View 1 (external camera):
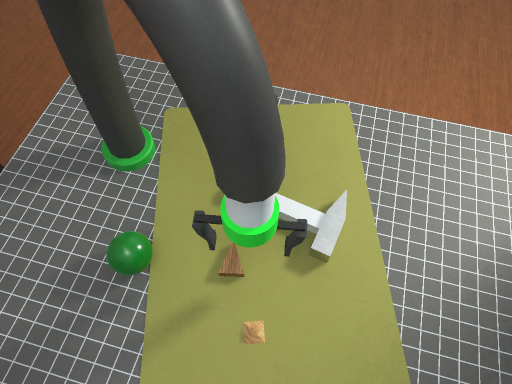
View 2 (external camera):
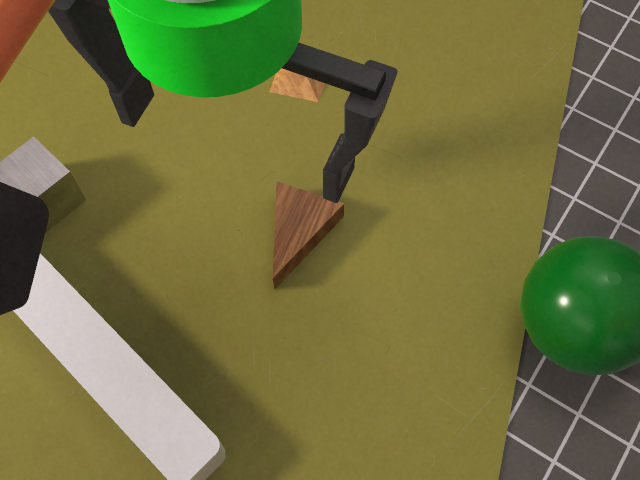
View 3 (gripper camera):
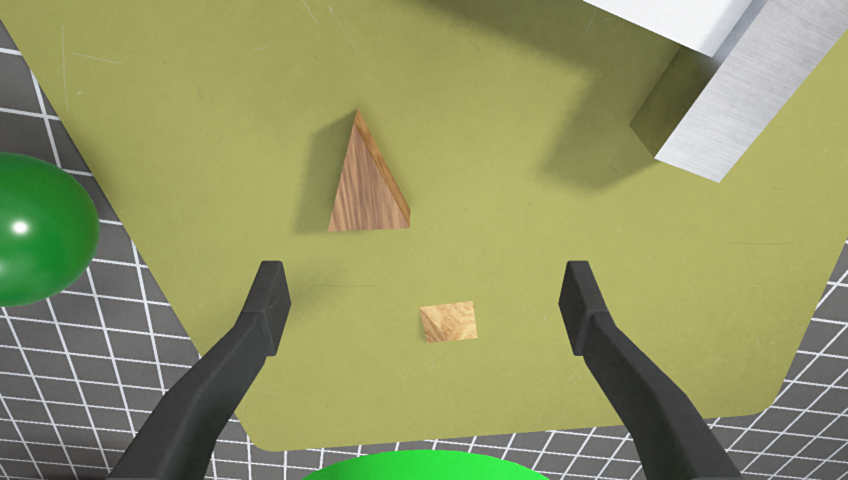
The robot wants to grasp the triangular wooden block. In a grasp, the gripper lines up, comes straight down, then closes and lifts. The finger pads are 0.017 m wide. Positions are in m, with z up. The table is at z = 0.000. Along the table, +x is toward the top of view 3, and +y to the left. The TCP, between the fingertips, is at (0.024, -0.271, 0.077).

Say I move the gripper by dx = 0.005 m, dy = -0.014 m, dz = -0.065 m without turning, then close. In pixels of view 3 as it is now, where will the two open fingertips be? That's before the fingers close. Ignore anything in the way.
(350, 176) and (564, 176)

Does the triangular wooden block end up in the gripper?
No

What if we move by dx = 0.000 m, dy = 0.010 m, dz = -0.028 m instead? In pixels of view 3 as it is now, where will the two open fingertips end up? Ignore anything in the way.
(277, 234) and (520, 234)

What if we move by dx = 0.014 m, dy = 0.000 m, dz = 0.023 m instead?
(262, 298) and (587, 298)

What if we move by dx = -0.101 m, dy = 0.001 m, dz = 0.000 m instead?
(320, 448) and (524, 448)

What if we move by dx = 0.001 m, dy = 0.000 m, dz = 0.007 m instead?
(282, 295) and (567, 295)

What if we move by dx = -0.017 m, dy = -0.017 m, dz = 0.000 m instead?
(340, 318) and (600, 318)

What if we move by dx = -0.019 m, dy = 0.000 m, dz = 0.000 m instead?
(295, 322) and (553, 322)

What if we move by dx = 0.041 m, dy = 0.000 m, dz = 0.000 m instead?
(265, 177) and (584, 176)

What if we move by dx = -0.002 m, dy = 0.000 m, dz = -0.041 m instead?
(309, 221) and (539, 221)
